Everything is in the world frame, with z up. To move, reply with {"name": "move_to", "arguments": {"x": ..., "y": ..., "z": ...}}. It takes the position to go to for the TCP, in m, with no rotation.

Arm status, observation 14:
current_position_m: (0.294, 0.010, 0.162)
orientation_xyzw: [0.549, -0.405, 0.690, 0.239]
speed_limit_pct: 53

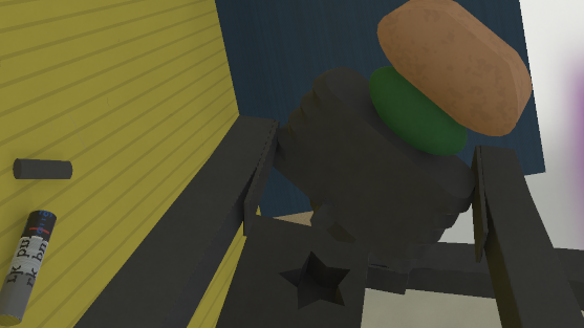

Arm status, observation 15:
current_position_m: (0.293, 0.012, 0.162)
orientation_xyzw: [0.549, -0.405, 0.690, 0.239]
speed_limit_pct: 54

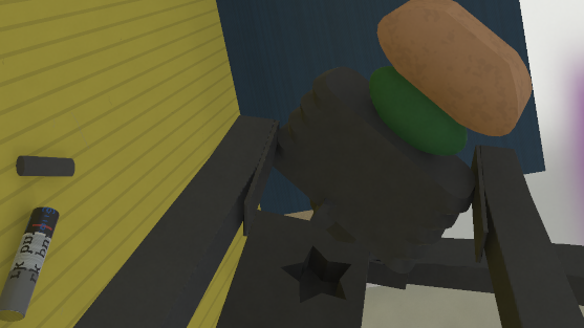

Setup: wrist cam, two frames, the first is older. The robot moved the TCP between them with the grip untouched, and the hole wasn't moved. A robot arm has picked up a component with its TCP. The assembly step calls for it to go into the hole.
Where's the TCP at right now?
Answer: (0.293, 0.012, 0.162)
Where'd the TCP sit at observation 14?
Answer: (0.294, 0.010, 0.162)
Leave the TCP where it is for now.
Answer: {"name": "move_to", "arguments": {"x": 0.293, "y": 0.012, "z": 0.162}}
